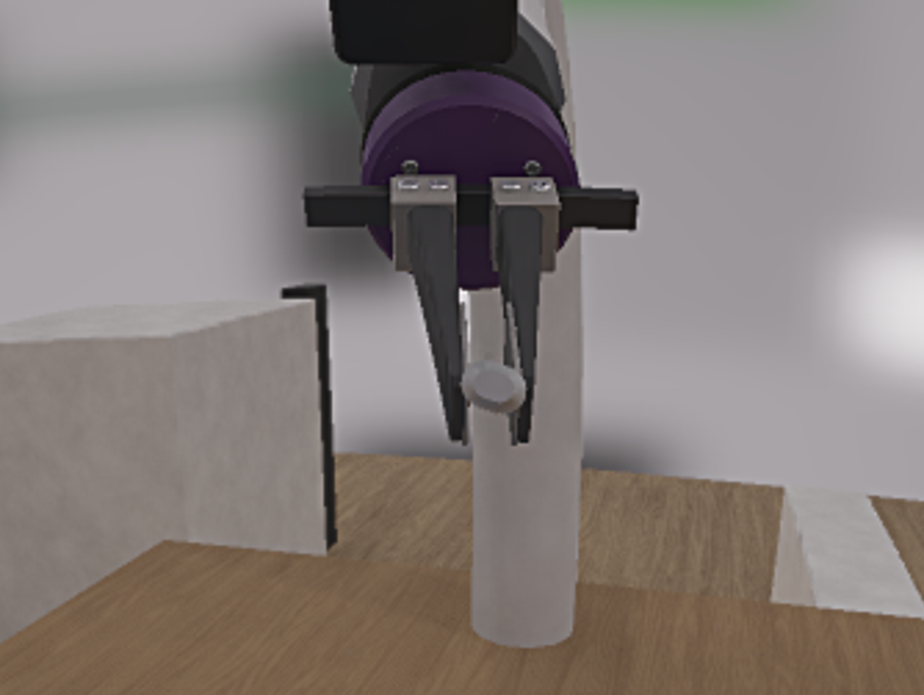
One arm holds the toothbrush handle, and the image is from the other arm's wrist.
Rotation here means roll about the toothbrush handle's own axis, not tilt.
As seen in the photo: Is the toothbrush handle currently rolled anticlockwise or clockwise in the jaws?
Clockwise

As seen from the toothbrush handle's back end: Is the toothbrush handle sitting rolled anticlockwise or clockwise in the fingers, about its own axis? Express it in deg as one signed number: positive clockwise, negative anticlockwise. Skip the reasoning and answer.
-17
